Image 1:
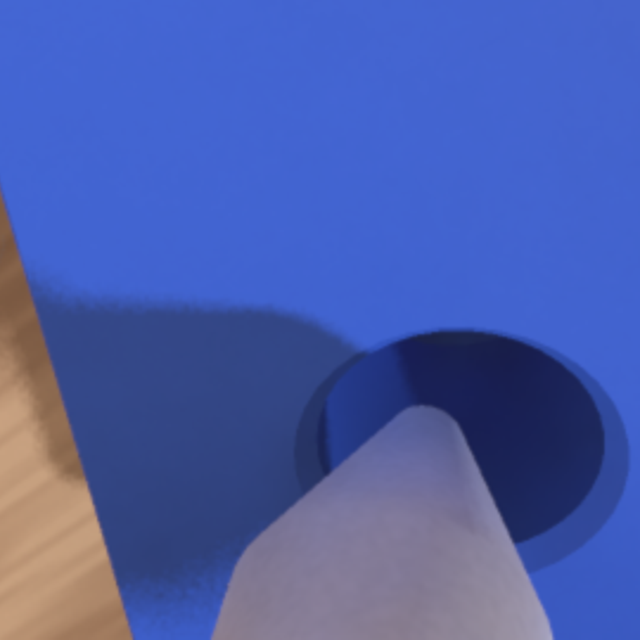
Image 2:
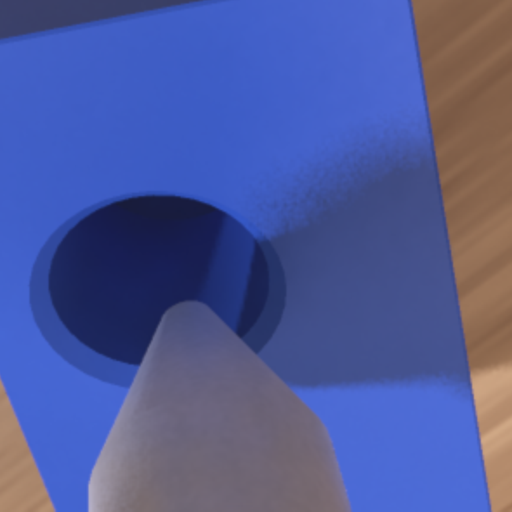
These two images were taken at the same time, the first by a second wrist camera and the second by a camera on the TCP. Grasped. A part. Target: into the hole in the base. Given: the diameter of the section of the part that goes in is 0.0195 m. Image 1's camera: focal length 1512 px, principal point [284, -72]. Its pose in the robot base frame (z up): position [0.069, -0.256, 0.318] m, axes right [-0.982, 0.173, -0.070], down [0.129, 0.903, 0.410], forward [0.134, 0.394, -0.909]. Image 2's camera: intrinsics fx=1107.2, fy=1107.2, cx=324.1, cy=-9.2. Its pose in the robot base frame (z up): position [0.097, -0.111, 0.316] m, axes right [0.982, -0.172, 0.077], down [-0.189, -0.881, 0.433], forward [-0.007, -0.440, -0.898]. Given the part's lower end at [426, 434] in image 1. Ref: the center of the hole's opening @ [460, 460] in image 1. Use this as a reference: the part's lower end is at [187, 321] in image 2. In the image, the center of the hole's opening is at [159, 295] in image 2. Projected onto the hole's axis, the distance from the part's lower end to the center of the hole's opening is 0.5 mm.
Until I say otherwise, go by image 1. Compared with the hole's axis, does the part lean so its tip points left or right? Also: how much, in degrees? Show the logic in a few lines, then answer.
Tip at [426, 434]
10 mm back along its center line: [405, 540]
If it were straight, that would be at [429, 547]
The difference has a component of 23.2 px left
At about 15.8 px/mm, that's 23.2 / 15.8 = 1.5 mm
Its back end leans asin(1.5 / 10) = 9° that way, so its tip points right
=> right, 9°
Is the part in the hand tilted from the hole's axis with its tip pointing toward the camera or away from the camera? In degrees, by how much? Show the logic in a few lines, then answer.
If it were straight, the part would be seen about 43° from end-on
It's seen about 41° from end-on
Its back end leans 43 - 41 = 2° toward the camera, so its tip points away from the camera
=> away, 2°
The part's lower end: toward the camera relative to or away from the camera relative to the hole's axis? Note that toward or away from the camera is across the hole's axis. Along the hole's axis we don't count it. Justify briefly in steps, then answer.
Image 1: tip at [426, 434], hole at [460, 460]
Image 2: tip at [187, 321], hole at [159, 295]
Let g be the gap along the axis, d the offset away from image 1's camera, and s the offset to the right in image 1
s ≈ -2.3 mm
In image 1 it looks -1.8 mm out along the axis: 0.69 g + 0.73 d + 0.01 s = -1.8
In image 2 it looks 2.1 mm out along the axis: 0.66 g - 0.74 d + 0.15 s = 2.1
Solving: g = 0.5 mm, d = -2.9 mm
=> toward
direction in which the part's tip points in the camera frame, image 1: [0.22, -0.37, 0.90]
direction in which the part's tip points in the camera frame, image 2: [-0.23, -0.45, 0.86]
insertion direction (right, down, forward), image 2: [-0.08, -0.43, 0.90]
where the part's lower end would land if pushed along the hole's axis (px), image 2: [187, 317]
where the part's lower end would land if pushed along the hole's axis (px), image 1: [426, 429]
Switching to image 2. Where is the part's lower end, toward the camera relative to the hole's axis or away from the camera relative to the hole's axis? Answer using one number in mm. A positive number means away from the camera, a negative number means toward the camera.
+2.4
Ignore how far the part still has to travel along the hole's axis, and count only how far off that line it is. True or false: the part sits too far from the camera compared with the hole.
True
